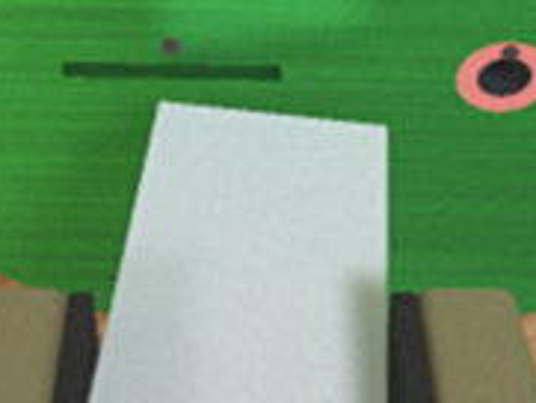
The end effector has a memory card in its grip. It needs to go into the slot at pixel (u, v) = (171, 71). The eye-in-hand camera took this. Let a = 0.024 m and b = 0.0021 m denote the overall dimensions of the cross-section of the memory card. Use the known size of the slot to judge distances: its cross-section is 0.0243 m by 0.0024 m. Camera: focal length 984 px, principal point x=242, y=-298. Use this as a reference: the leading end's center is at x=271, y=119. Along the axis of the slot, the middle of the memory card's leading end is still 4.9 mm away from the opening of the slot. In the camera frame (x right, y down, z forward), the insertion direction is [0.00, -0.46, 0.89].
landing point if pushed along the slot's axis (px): x=270, y=81
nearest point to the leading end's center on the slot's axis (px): x=168, y=108
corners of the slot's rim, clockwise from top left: x=59, y=61, x=282, y=65, x=281, y=81, x=61, y=77
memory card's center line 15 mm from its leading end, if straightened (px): x=276, y=255
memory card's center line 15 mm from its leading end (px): x=255, y=257
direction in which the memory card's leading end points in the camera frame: [0.13, -0.50, 0.86]
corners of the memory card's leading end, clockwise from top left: x=160, y=100, x=386, y=125, x=384, y=138, x=161, y=113
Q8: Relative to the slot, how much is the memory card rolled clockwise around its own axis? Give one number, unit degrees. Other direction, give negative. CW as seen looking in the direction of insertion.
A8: -1
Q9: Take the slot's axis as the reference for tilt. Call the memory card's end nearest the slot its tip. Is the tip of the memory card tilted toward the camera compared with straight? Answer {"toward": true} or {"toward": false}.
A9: {"toward": true}
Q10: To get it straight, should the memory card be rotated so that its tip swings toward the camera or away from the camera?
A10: Away from the camera
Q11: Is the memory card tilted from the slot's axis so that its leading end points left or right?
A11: right
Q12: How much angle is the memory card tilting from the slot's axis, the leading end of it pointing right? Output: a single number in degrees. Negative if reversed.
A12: 7
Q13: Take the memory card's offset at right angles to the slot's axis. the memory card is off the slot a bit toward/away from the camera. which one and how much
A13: away, 1.3 mm
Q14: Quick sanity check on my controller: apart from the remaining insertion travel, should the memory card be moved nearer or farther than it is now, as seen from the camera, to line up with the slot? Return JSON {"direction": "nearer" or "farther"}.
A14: {"direction": "nearer"}
